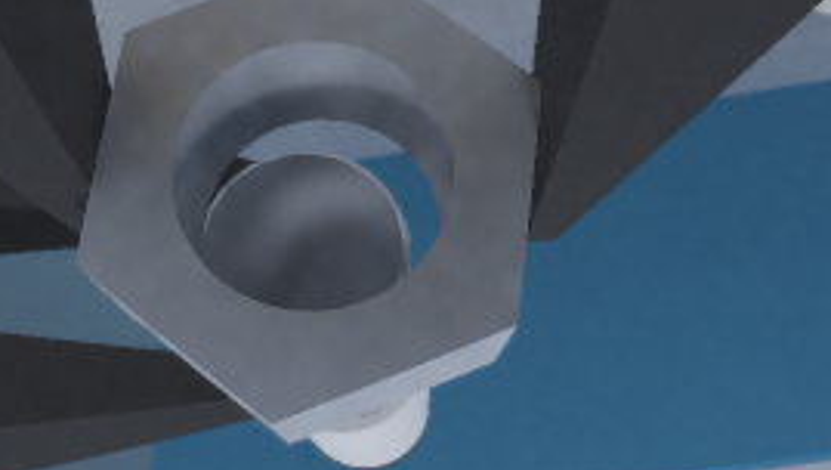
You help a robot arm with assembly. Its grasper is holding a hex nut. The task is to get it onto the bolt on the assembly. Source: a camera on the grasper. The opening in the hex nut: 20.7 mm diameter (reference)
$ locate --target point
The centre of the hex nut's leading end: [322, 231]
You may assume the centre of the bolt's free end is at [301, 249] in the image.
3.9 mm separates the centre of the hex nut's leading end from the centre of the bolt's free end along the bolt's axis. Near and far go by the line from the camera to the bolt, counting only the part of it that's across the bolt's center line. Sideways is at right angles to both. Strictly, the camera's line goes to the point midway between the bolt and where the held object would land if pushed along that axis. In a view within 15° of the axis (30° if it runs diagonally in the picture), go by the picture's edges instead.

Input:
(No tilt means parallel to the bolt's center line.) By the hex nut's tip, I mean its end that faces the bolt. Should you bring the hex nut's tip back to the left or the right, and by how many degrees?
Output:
The right, 2°
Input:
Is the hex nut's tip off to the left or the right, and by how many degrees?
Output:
The left, 2°
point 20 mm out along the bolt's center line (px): [274, 181]
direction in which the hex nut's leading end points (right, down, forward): [0.01, 0.28, 0.96]
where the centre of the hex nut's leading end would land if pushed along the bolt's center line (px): [325, 243]
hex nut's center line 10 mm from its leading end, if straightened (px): [311, 198]
